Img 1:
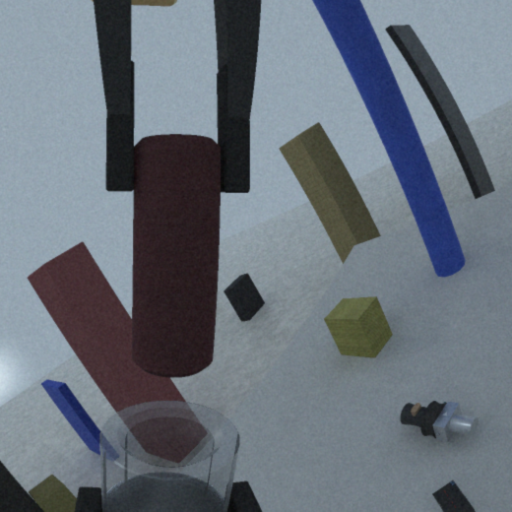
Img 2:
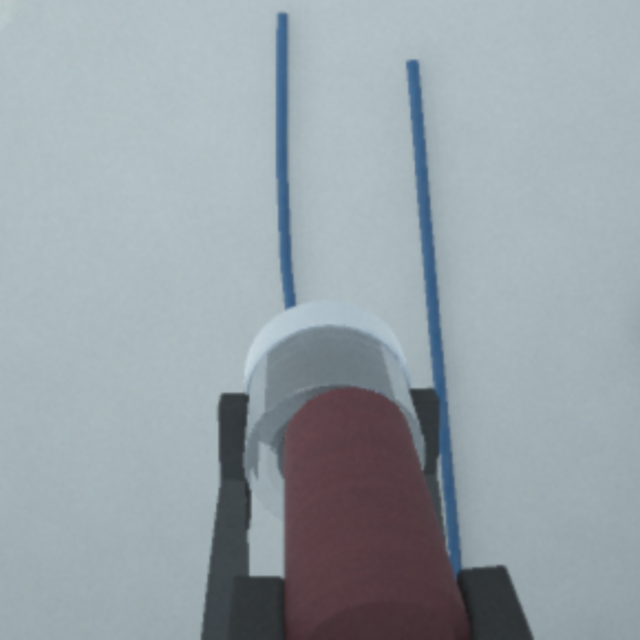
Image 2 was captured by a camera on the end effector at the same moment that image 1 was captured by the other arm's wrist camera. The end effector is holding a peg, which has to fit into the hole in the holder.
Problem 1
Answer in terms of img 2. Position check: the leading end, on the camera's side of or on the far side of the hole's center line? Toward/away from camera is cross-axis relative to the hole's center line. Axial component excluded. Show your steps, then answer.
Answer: Img 2: leading end at (346, 437), hole at (335, 462)
Img 1: leading end at (172, 363), hole at (170, 433)
Let g be the gap along the axis, d the offset away from img 2's camera, and s the offset to the right in img 2
s ≈ 2.8 mm
In img 2 it looks -4.3 mm out along the axis: 0.51 g + 0.86 d - 0.01 s = -4.3
In img 1 it looks 19.9 mm out along the axis: 0.81 g - 0.56 d + 0.15 s = 19.9
Solving: g = 14.6 mm, d = -13.6 mm
Final answer: Camera's side
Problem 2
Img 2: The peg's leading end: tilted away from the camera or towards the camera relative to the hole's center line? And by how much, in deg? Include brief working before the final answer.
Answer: If it were straight, the peg would be seen about 29° from end-on
It's seen about 28° from end-on
Its rear end leans 29 - 28 = 1° towards the camera, so its leading end points away from the camera
Final answer: Away, 1°
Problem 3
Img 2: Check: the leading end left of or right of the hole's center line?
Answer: Right
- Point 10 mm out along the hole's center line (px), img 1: (172, 402)
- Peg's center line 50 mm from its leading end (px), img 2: (372, 606)
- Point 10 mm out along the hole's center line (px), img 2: (337, 487)
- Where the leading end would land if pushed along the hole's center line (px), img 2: (341, 402)
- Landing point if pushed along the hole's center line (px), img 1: (169, 407)
